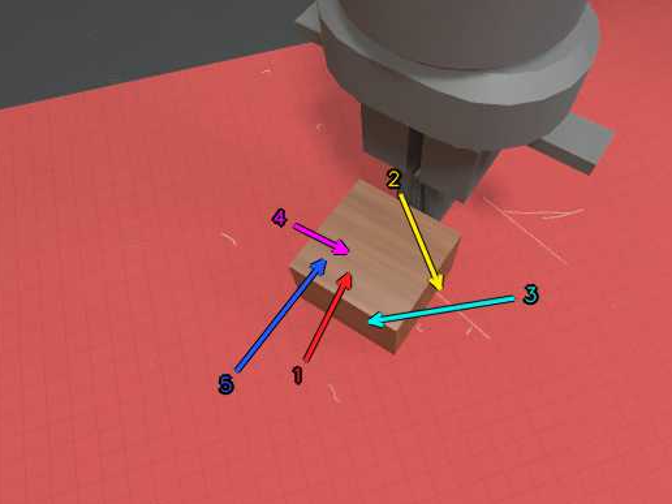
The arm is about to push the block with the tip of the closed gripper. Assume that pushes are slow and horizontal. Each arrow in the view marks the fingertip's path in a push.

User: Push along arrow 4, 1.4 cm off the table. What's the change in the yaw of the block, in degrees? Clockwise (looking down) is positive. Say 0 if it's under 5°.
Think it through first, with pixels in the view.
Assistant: The push goes from [295, 226] to [346, 251].
In the view, it goes mostly right.
The center of mass is at [377, 267].
The push's line passes through the center of mass.
Pushing right, through the center of mass, slides it with almost no turn.
Answer: 0
